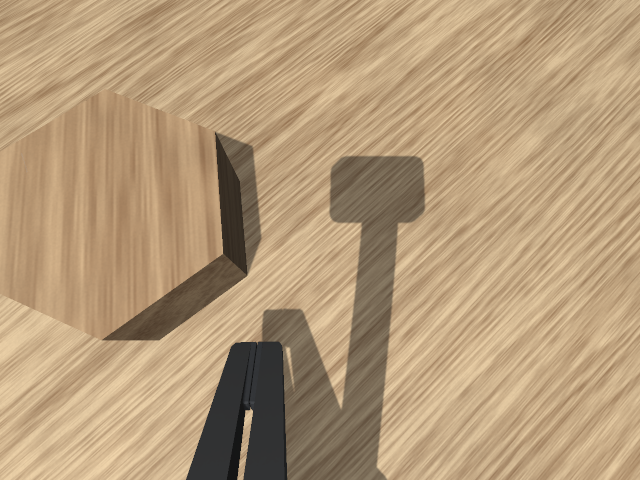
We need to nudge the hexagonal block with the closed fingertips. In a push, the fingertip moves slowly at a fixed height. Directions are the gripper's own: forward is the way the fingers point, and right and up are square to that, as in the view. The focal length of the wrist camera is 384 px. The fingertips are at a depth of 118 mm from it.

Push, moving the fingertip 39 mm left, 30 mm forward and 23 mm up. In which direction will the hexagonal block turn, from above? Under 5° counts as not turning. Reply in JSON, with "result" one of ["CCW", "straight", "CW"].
{"result": "straight"}

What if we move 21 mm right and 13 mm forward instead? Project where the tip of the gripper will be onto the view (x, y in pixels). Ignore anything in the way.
(326, 311)
